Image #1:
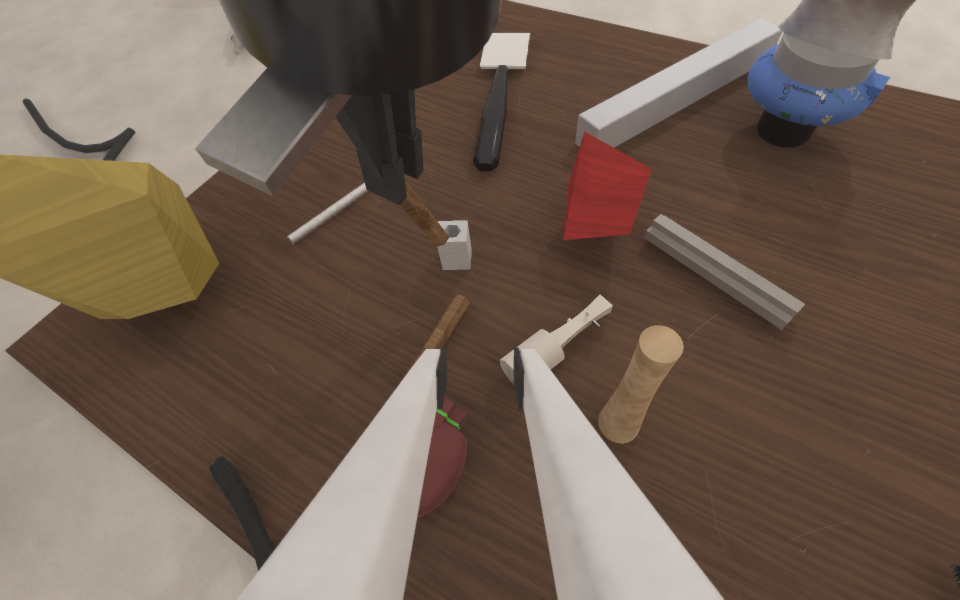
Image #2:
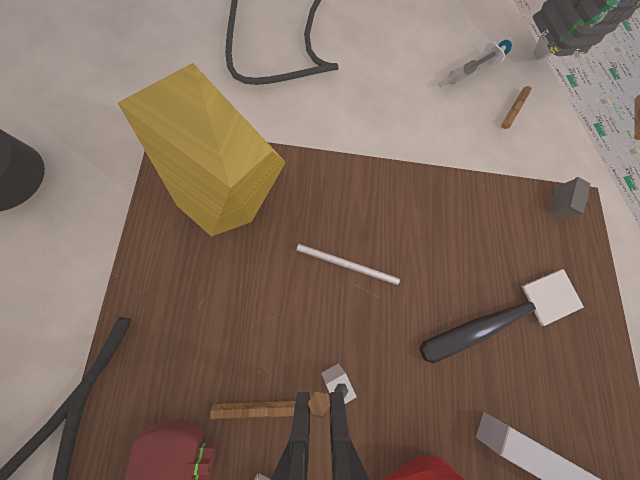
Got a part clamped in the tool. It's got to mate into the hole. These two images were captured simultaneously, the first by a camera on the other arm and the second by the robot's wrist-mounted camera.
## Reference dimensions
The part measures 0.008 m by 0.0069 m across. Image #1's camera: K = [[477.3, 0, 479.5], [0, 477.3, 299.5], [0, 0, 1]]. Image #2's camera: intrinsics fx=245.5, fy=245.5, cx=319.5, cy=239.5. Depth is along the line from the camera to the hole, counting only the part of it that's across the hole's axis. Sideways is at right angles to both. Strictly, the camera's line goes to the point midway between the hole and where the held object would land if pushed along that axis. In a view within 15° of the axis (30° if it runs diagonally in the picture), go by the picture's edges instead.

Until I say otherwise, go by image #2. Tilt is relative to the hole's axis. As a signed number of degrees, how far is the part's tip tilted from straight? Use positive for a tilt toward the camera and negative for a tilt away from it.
-21°

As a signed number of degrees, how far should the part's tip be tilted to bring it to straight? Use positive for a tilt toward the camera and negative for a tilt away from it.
+21°

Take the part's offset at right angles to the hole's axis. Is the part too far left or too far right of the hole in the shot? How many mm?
Left, 10.9 mm

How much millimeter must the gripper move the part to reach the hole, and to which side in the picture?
10.9 mm to the right
